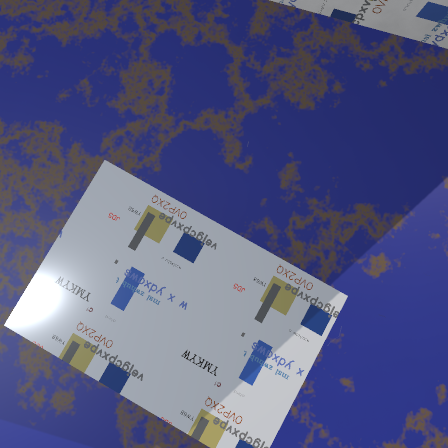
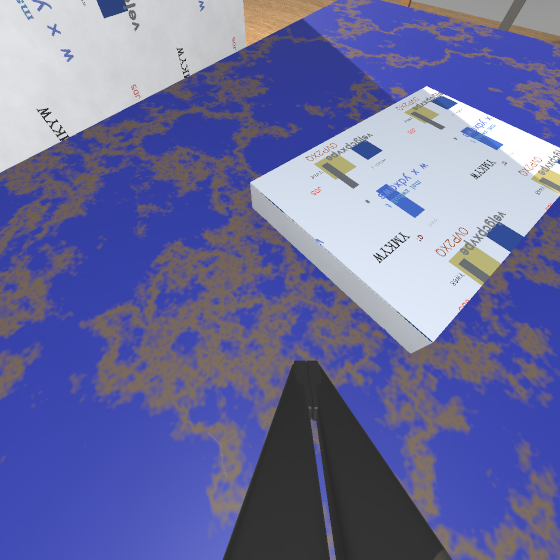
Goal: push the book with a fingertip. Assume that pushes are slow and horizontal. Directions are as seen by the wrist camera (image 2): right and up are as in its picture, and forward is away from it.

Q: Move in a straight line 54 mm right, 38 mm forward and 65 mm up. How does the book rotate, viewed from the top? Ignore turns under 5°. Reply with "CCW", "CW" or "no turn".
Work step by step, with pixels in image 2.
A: The push goes from (305, 365) to (384, 243).
In image 2, it goes mostly up.
The center of mass is at (420, 184). Projected to the push's height, it's at (415, 192).
The push's line passes through the center of mass.
Pushing up, through the center of mass, slides it with almost no turn.
Answer: no turn
